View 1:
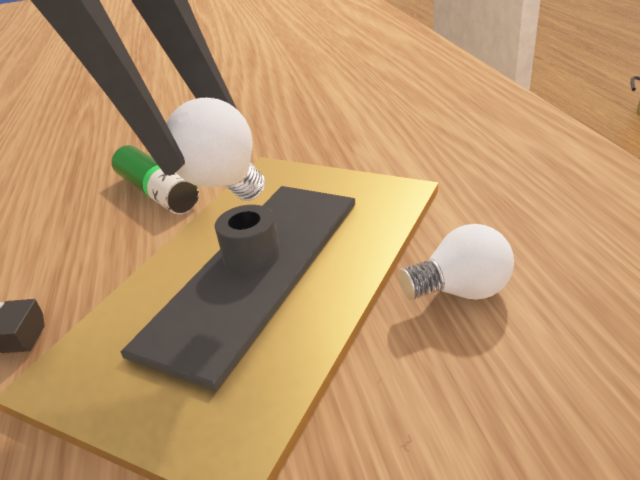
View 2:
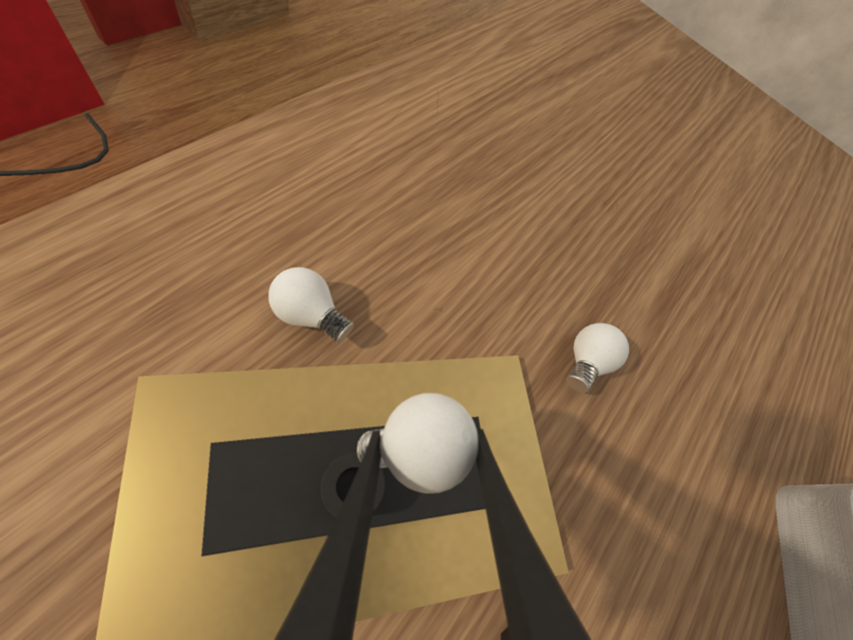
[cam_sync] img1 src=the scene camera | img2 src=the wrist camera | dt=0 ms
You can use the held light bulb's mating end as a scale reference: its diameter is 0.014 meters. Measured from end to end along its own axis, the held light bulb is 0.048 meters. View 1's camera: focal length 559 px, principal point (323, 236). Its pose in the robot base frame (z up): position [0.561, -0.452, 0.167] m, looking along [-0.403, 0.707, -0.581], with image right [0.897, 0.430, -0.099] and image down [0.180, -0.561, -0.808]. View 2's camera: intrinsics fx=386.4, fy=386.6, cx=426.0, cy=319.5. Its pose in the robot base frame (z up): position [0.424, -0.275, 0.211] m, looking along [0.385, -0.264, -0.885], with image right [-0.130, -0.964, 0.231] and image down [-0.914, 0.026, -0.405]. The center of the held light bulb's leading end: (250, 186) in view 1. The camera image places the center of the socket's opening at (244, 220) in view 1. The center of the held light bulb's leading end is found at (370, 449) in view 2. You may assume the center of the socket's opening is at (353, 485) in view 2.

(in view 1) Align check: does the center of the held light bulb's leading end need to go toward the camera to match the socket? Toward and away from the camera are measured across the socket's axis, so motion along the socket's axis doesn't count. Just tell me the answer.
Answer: no

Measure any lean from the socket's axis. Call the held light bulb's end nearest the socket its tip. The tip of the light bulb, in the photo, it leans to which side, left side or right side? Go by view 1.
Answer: right

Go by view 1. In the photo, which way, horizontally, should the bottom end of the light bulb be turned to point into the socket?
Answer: Left

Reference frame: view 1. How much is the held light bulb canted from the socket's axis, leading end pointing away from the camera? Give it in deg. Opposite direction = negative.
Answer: 23.2

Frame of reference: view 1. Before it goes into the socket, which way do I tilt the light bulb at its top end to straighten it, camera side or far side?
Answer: Far side
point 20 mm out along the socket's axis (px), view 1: (235, 181)
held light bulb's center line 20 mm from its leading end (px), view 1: (225, 160)
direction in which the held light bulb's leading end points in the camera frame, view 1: [0.36, 0.41, 0.84]
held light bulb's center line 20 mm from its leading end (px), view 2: (405, 444)
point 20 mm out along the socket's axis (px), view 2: (357, 484)
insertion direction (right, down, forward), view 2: [-0.23, 0.41, 0.88]
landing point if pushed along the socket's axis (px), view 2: (365, 455)
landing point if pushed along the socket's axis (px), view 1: (259, 232)

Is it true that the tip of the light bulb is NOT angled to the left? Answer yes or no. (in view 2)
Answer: no

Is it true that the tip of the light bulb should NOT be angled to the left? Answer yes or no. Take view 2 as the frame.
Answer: yes
